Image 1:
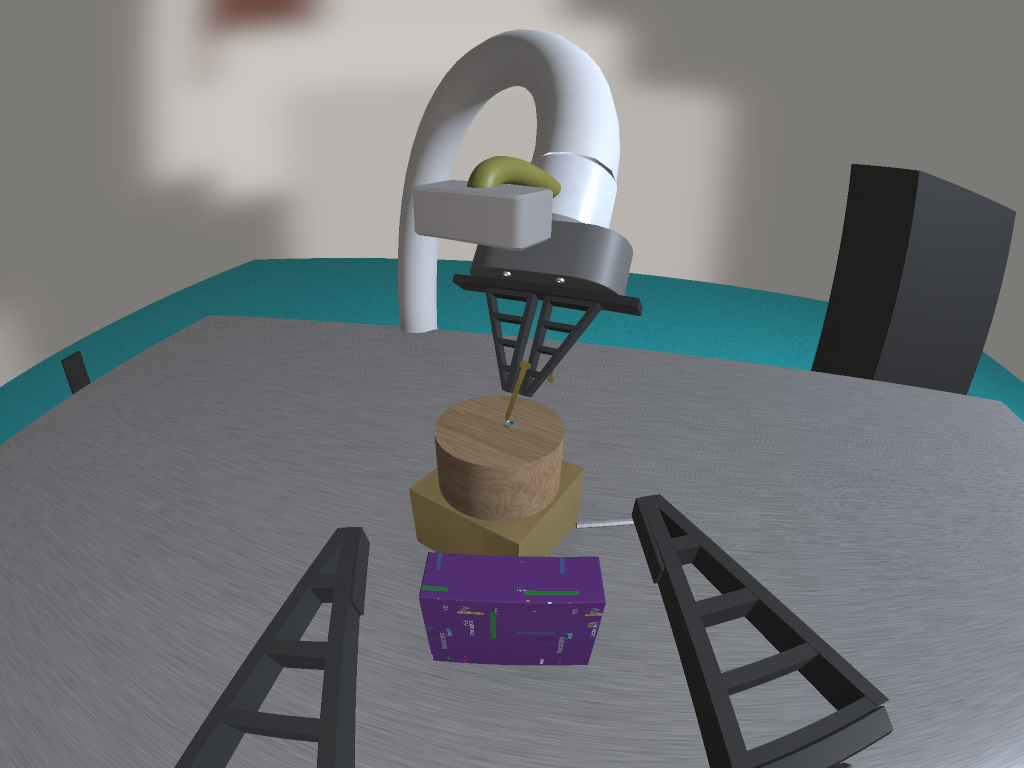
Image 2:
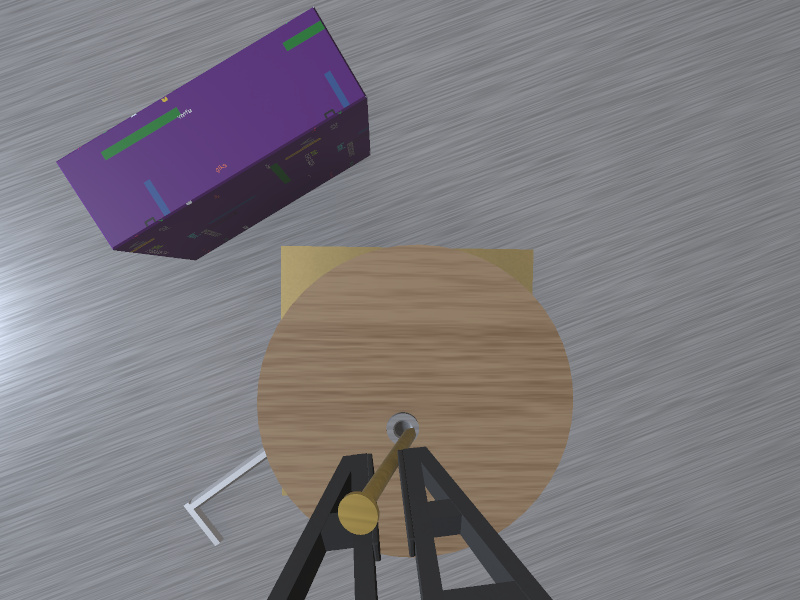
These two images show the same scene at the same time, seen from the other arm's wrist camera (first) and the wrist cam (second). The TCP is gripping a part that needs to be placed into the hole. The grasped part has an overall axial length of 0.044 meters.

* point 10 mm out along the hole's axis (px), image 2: (405, 442)
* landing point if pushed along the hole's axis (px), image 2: (413, 428)
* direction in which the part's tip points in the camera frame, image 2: [0.24, -0.08, 0.97]
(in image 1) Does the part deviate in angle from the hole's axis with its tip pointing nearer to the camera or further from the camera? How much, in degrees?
7.9° further
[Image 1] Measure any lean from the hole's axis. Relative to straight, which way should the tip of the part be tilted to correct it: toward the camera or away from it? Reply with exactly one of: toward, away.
toward
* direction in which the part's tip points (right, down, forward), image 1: [-0.26, 0.79, 0.56]
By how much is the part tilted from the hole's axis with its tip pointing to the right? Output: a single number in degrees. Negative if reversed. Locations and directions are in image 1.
-14.3
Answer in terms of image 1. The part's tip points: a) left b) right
a
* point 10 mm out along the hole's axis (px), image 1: (510, 408)
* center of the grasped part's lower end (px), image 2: (413, 428)
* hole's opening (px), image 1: (509, 422)
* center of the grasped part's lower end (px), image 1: (505, 421)
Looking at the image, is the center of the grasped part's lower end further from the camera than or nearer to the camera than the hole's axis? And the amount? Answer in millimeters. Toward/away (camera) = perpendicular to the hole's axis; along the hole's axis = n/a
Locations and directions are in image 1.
1.2 mm further
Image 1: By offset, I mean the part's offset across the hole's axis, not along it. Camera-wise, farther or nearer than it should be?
Farther
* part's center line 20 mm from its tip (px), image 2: (394, 458)
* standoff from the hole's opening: 0.2 mm
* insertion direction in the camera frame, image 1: [-0.02, 0.89, 0.46]
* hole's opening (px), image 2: (402, 429)
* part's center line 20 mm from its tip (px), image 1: (514, 396)
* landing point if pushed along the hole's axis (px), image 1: (505, 421)
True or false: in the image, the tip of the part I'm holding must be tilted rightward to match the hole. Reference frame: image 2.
False
